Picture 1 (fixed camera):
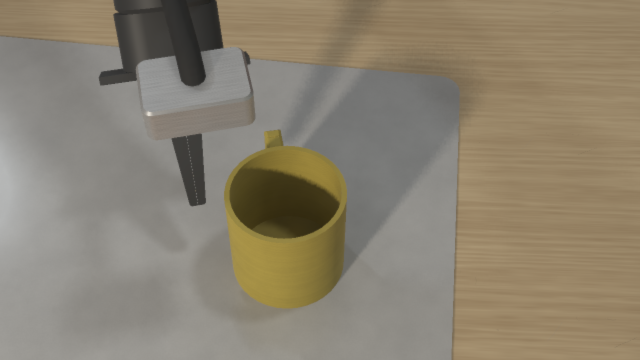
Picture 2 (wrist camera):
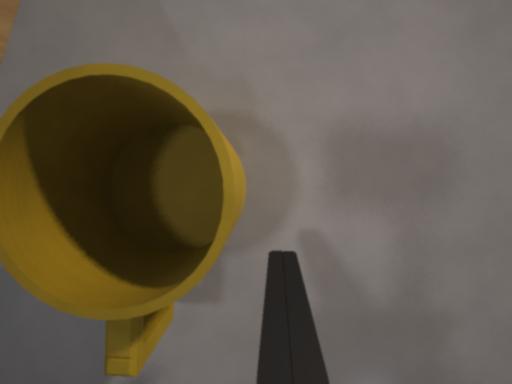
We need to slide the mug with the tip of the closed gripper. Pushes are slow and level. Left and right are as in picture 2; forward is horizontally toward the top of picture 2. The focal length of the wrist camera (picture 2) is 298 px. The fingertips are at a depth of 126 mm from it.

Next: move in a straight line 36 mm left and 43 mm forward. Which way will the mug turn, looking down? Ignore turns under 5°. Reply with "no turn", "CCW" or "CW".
CCW

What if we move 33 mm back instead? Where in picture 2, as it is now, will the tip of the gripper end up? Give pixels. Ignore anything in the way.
(281, 332)
